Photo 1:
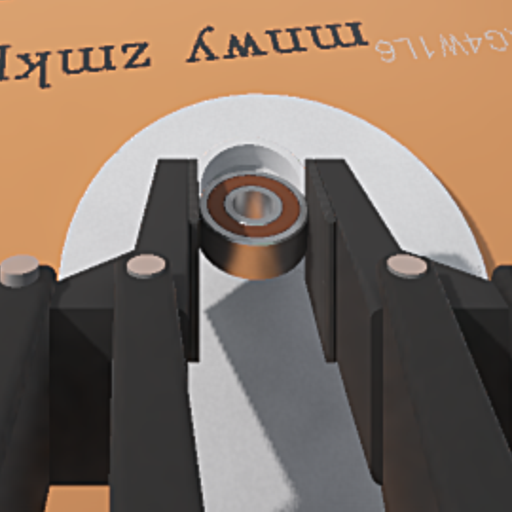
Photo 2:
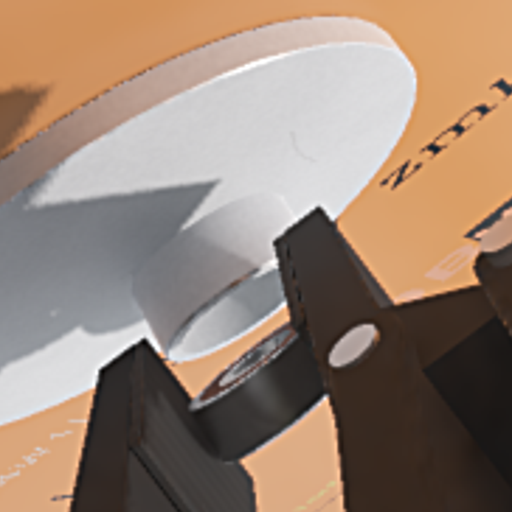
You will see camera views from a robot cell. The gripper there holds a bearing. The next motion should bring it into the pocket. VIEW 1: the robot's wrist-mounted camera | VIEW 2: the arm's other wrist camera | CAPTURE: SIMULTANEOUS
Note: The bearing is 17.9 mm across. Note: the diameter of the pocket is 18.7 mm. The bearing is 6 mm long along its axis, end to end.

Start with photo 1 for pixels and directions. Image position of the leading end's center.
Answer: (252, 238)
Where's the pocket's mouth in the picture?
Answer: (250, 188)
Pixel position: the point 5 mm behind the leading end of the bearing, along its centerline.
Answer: (253, 212)
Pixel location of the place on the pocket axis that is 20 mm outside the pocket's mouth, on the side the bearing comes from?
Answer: (255, 119)
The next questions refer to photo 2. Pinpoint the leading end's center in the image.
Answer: (254, 357)
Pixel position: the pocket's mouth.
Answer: (245, 308)
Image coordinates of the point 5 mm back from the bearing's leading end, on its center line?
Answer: (281, 397)
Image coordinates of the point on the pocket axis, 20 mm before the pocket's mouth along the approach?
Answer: (337, 463)
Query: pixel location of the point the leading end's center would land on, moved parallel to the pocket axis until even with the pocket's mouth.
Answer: (214, 289)
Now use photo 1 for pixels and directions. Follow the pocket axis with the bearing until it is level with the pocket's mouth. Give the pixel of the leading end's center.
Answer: (250, 266)
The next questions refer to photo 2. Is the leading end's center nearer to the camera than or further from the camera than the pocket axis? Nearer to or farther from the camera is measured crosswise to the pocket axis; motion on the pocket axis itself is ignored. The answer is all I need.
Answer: Nearer
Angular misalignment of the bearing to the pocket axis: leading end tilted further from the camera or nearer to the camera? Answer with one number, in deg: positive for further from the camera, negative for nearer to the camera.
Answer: -20
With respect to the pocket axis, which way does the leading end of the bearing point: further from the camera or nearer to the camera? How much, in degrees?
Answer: 20° nearer
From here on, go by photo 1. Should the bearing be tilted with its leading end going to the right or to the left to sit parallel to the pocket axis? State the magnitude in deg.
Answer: 2° left
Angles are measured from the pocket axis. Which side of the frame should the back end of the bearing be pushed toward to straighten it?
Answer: Right
